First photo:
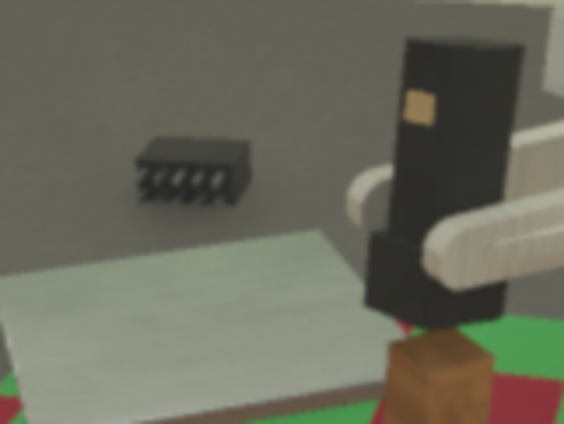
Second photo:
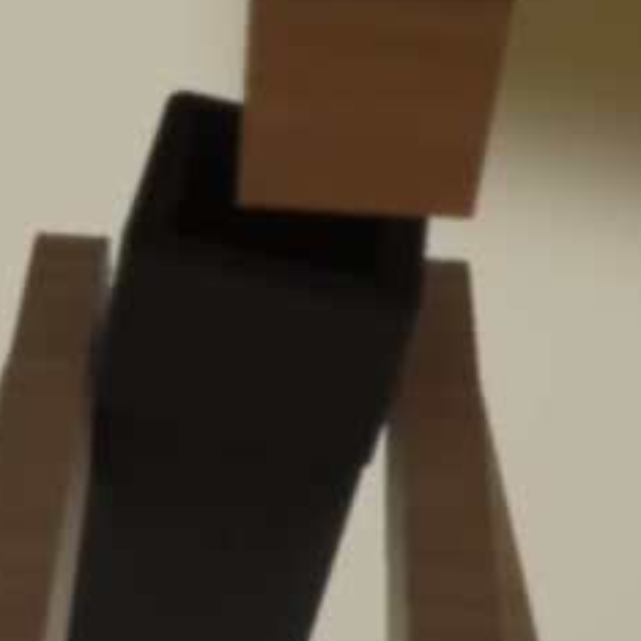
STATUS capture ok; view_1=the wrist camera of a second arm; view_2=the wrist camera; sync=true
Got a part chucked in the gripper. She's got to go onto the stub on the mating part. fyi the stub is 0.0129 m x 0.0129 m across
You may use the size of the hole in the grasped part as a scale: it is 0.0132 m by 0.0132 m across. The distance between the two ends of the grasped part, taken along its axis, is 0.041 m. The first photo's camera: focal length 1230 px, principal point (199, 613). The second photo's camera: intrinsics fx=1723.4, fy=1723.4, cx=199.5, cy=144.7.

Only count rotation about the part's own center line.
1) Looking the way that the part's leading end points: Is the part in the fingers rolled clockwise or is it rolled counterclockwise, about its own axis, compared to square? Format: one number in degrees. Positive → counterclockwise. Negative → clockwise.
6

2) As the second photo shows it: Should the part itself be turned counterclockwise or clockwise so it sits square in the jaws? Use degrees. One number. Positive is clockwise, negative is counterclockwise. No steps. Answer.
-6

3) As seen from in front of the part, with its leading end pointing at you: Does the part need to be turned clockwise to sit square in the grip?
no
